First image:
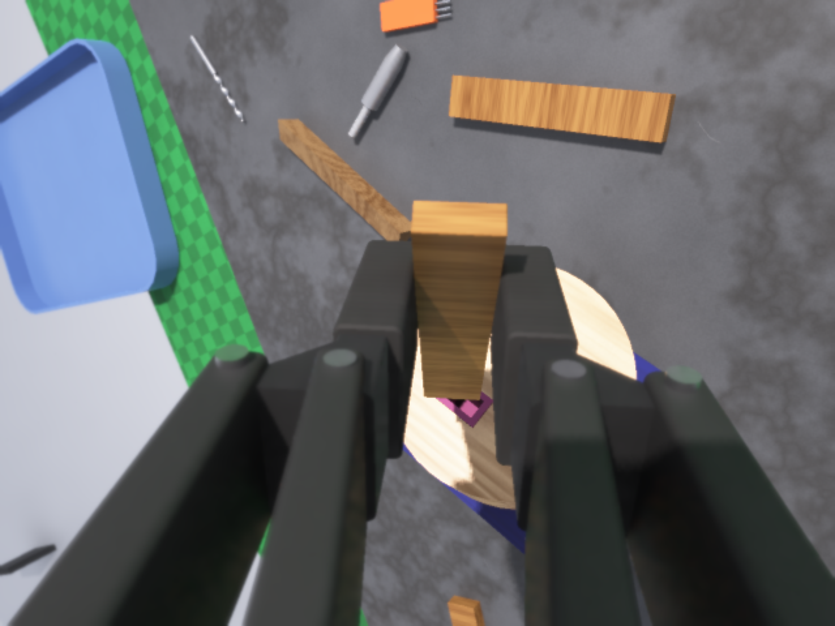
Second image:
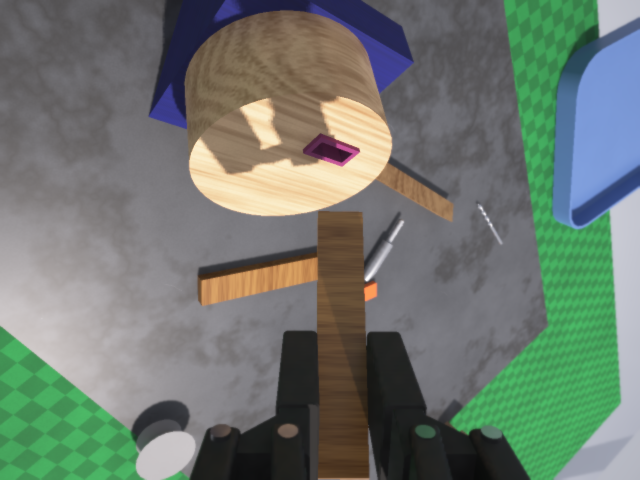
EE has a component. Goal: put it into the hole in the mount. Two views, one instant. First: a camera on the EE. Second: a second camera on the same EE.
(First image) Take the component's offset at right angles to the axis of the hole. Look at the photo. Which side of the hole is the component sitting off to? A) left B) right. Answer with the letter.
B
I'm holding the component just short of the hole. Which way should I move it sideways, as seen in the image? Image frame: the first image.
Left.
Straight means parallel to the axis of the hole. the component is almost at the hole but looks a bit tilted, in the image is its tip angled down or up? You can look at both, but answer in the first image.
its tip is angled down.
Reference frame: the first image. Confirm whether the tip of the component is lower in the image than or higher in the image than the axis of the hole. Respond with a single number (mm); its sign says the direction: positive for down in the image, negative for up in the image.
5.4
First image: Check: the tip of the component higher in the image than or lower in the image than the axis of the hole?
Lower
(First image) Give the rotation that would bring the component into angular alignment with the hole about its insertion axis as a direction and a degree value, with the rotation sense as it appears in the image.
clockwise 38 deg
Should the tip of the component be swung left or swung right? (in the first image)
It should be swung right.
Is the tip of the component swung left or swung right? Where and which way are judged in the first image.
It's swung left.
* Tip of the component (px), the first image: (452, 388)
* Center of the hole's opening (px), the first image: (458, 394)
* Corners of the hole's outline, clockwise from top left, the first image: (446, 371), (484, 401), (470, 417), (433, 387)
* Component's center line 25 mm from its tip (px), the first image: (453, 355)
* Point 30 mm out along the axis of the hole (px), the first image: (443, 371)
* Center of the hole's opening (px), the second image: (332, 152)
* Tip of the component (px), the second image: (339, 214)
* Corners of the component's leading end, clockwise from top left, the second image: (318, 210), (362, 211), (360, 218), (317, 217)
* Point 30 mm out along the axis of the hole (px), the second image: (346, 217)
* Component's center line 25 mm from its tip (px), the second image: (340, 280)
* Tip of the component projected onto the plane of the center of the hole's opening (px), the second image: (325, 145)
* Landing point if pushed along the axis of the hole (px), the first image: (466, 410)
